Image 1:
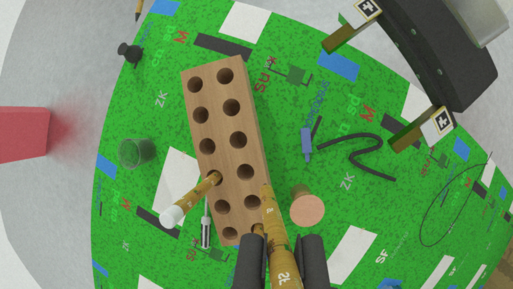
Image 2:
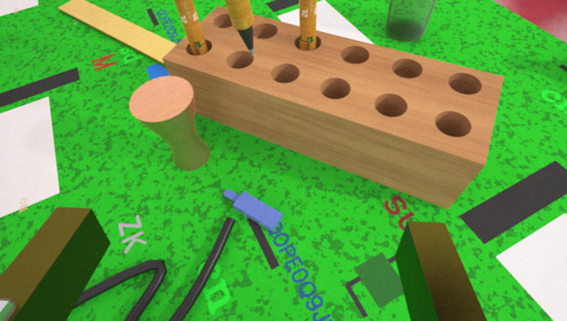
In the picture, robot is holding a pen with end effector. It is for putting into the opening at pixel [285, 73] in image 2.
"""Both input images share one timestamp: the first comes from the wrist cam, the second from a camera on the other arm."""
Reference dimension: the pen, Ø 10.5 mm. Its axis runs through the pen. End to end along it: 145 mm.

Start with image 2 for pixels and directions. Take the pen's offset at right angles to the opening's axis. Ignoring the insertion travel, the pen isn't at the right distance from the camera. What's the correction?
Move it farther from the camera.
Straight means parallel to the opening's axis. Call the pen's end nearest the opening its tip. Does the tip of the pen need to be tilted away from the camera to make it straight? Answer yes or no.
no
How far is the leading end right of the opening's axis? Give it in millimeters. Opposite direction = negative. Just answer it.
-17.0
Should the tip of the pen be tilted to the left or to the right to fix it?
The tip should be tilted to the left.
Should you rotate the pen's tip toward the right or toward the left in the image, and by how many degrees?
Toward the left, 5°
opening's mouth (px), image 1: [245, 172]
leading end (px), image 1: [264, 183]
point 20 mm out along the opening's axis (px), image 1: [242, 177]
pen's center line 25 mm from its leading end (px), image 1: [266, 193]
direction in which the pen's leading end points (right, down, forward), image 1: [-0.02, -0.11, 0.99]
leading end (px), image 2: [252, 55]
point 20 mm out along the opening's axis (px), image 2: [283, 44]
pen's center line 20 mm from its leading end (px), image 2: [243, 22]
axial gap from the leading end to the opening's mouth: 24.3 mm
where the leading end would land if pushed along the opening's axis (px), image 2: [258, 89]
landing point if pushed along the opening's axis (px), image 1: [265, 176]
